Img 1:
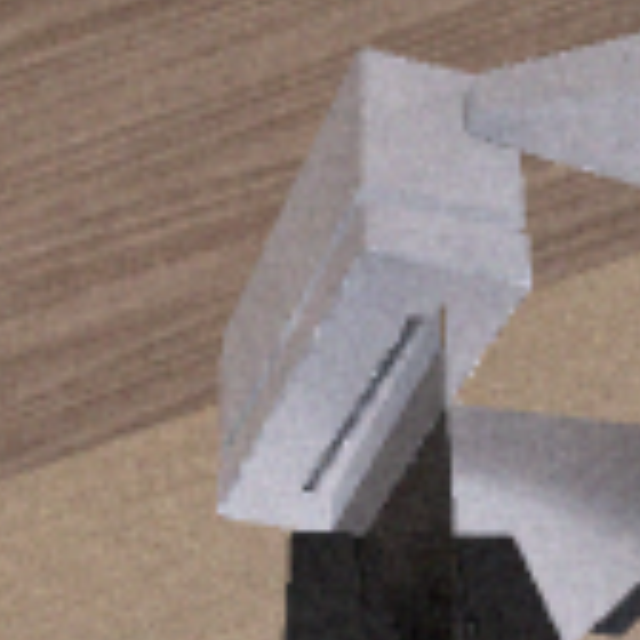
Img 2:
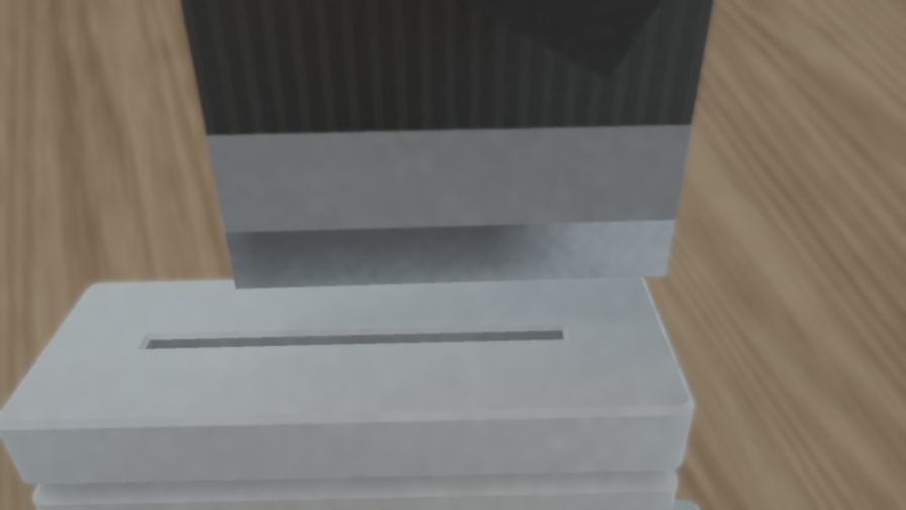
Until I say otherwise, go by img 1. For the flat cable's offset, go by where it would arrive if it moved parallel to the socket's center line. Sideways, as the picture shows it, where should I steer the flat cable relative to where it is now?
Further left
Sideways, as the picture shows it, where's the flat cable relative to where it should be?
Too far right
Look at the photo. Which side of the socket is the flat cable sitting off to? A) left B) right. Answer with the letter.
B
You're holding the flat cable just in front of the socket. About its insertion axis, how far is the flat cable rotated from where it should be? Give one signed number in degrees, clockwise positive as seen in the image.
-2°
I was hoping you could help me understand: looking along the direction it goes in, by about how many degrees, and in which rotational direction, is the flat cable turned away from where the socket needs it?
2° counterclockwise
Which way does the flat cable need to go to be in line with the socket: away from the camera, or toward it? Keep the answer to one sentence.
It needs to go away from the camera.
